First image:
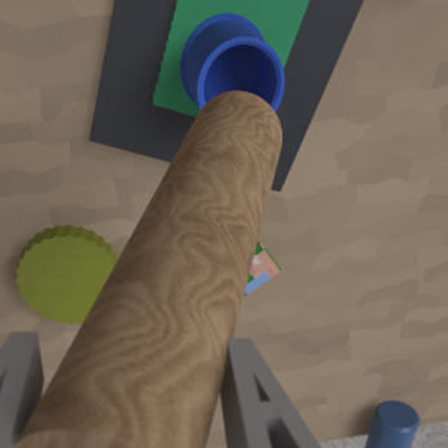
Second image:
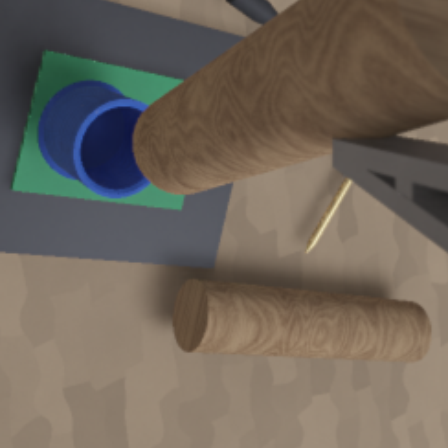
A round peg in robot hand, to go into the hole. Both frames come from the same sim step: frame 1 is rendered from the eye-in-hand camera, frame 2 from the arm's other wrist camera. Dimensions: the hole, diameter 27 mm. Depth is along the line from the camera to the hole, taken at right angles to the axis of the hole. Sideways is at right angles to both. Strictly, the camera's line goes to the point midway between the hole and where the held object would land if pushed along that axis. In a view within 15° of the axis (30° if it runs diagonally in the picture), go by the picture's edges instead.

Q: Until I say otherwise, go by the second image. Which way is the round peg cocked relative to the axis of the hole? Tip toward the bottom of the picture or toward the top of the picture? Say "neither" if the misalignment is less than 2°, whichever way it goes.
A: Down

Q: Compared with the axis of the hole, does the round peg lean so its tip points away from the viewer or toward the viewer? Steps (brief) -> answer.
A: Tip at (181, 143)
50 mm back along its center line: (260, 105)
If it were straight, that would be at (288, 191)
The difference has a component of 52.4 px toward the viewer
At about 4.02 px/mm, that's 52.4 / 4.02 = 13.0 mm
Its rear end leans asin(13.0 / 50) = 15° that way, so its tip points away from the viewer
Answer: Away

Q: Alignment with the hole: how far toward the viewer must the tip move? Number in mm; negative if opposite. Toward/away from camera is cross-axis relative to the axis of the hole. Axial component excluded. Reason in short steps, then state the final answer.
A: The second image: tip at (181, 143), hole at (122, 148)
The first image: tip at (236, 139), hole at (241, 88)
Let g be the gap along the axis, d the offset away from the second image's camera, and s the offset downward in the second image
s ≈ -8.7 mm
In the second image it looks 13.0 mm out along the axis: 0.42 g + 0.91 d + 0.04 s = 13.0
In the first image it looks -9.3 mm across the axis (right is positive): 0.97 d + 0.26 s = -9.3
Solving: g = 47.5 mm, d = -7.3 mm
Answer: -7.3

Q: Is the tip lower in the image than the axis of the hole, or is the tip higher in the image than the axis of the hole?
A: Higher
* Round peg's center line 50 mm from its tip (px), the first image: (200, 231)
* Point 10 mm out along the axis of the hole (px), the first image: (247, 96)
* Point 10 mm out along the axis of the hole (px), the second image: (134, 155)
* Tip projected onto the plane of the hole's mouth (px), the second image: (116, 114)
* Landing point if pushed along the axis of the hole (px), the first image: (210, 94)

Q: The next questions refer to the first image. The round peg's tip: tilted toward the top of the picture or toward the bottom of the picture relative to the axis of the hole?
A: Up

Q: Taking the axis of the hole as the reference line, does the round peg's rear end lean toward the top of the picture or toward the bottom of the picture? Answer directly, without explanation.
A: Down

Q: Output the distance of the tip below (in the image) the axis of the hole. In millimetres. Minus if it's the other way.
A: +1.5

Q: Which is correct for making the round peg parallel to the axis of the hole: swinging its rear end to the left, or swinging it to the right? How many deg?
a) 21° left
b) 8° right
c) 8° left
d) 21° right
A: d

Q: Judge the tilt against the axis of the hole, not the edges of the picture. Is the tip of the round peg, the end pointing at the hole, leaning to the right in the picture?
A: Yes
